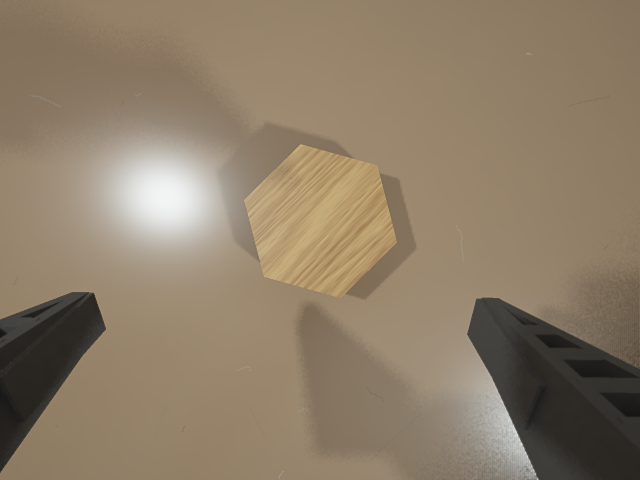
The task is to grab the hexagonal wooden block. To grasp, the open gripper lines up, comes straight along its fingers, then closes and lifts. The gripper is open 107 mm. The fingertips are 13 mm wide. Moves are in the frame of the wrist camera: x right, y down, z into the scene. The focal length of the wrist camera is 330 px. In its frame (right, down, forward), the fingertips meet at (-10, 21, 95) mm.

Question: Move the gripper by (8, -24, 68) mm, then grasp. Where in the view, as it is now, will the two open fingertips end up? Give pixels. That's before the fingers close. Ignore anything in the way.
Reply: (208, 233) and (425, 236)

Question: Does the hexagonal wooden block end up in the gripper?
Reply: No
